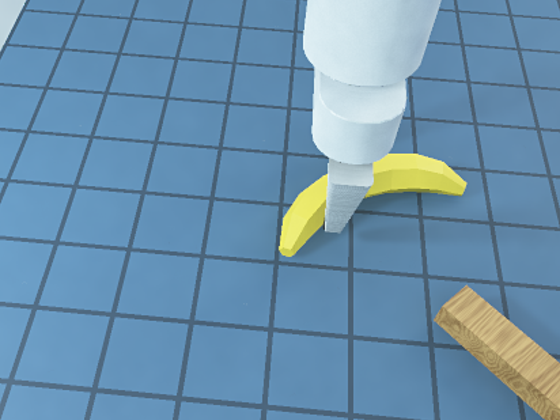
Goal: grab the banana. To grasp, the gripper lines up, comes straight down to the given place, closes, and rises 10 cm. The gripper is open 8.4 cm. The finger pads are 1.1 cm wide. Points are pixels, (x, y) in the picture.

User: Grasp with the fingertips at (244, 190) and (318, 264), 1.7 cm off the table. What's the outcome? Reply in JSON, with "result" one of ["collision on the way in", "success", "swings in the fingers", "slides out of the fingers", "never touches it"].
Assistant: {"result": "slides out of the fingers"}
